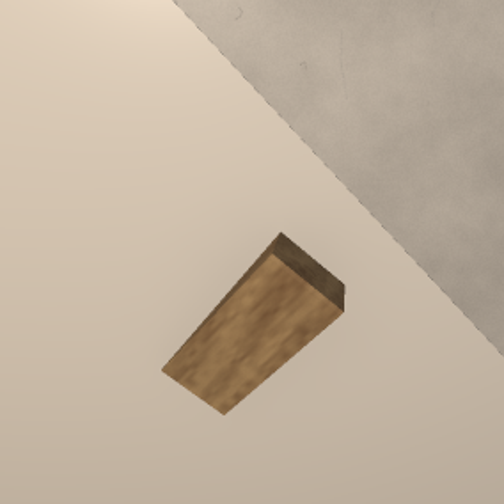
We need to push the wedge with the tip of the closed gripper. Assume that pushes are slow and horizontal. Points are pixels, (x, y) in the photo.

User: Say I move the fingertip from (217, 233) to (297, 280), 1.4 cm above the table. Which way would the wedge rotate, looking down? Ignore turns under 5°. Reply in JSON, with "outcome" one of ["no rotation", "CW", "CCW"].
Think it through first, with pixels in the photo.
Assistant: In the photo, it goes mostly right.
The center of mass is at (264, 318).
The push's line passes above the center of mass.
Pushing right, above the center of mass, turns it clockwise.
Answer: {"outcome": "CW"}
